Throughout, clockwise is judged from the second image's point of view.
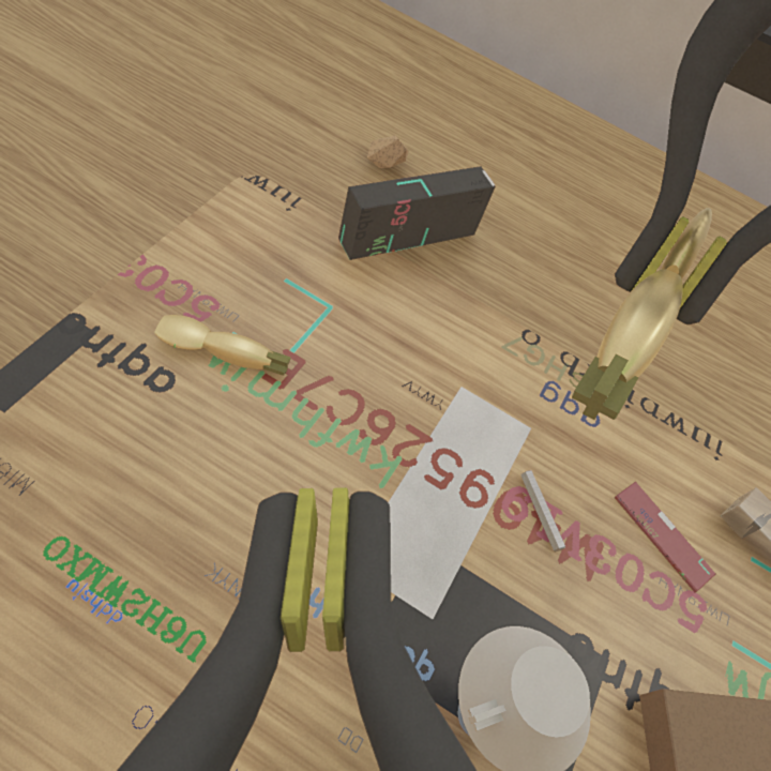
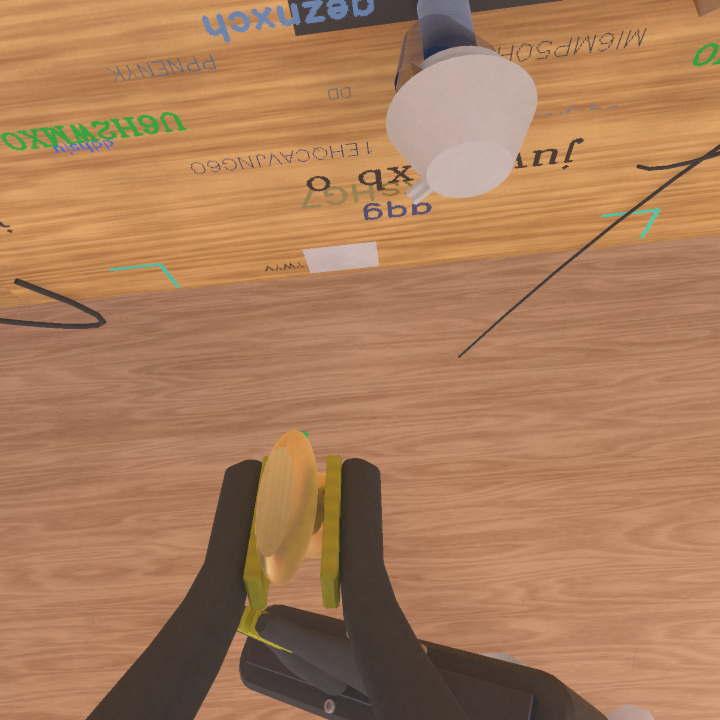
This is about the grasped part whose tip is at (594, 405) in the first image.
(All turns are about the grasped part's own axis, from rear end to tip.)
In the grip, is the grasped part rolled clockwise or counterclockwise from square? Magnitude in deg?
6° clockwise
